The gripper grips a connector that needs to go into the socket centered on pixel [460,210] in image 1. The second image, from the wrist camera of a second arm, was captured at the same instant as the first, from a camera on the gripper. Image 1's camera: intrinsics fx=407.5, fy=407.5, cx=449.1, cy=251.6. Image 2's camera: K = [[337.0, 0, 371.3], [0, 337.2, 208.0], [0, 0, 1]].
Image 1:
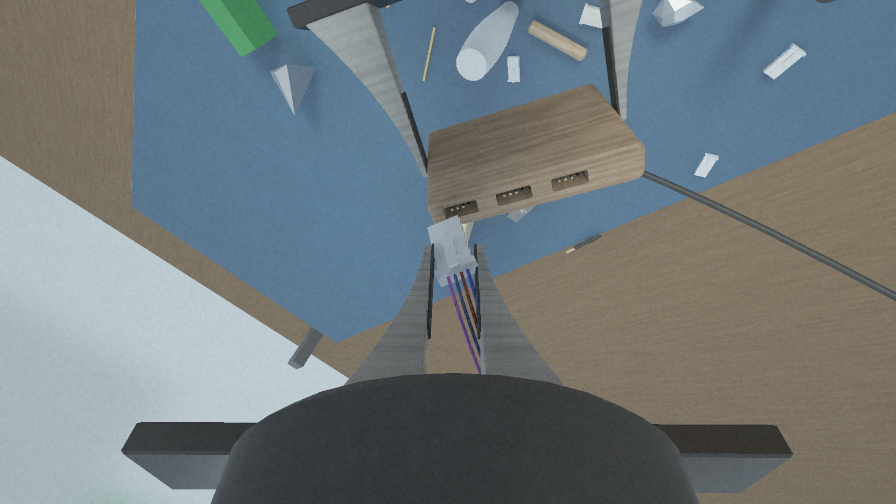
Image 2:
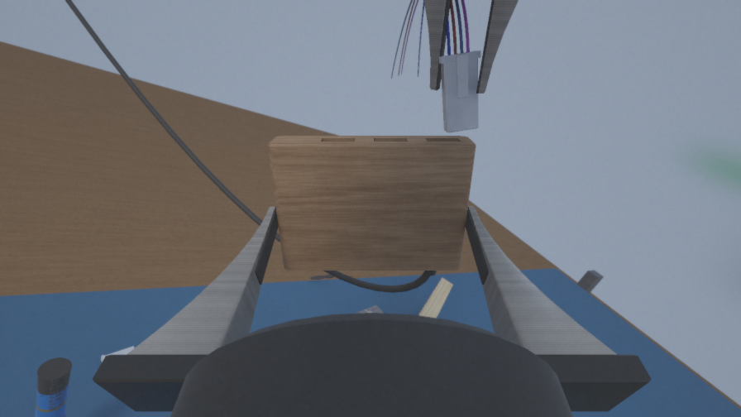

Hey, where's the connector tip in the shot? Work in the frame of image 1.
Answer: [444, 225]

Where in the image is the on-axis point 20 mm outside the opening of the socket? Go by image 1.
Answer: [464, 250]

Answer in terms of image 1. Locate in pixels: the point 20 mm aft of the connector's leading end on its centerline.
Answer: [455, 264]

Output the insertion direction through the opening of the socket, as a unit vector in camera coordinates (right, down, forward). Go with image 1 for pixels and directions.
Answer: [-0.03, -0.67, 0.74]

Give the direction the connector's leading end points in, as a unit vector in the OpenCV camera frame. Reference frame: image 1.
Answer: [-0.17, -0.63, 0.76]

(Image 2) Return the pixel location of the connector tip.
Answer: [461, 129]

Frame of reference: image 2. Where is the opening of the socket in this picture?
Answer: [442, 139]

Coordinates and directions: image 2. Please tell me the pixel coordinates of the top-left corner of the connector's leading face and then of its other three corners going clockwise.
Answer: [443, 130], [474, 125], [479, 128], [447, 133]

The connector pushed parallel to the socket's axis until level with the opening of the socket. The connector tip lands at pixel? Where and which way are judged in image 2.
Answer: [460, 138]

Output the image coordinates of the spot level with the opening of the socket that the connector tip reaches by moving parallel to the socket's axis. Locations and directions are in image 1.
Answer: [444, 219]

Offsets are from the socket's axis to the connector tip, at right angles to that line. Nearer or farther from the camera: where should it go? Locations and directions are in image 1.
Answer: nearer

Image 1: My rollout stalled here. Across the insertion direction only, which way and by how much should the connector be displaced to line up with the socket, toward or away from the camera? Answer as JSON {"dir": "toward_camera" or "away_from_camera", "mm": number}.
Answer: {"dir": "toward_camera", "mm": 3.6}

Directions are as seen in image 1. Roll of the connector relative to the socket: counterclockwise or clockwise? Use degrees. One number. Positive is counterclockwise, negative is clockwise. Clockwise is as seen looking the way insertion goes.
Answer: +3

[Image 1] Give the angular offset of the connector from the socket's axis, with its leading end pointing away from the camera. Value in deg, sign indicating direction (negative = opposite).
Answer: +2

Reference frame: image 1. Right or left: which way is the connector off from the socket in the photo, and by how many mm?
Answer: Left, 5.7 mm

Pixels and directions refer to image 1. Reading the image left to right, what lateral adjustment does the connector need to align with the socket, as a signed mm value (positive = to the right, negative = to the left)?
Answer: +5.7 mm

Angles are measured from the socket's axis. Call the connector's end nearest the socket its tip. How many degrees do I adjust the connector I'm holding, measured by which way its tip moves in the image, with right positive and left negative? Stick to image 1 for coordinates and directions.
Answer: 8°

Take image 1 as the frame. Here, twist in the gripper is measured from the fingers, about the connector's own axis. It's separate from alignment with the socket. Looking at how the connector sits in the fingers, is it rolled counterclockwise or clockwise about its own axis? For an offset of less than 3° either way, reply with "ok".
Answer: Counterclockwise

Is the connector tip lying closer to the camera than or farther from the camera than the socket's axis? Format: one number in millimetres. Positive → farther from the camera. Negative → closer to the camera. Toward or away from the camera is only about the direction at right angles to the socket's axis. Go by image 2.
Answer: +3.6

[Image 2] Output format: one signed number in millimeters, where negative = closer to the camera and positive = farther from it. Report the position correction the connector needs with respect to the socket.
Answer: -3.6
